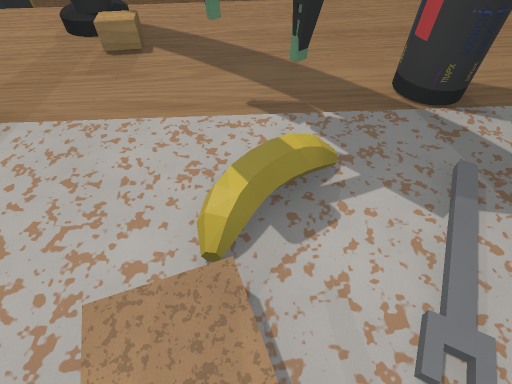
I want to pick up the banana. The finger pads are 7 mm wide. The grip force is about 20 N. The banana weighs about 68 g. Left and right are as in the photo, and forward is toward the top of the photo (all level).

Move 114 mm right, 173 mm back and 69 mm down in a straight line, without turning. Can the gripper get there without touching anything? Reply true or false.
false
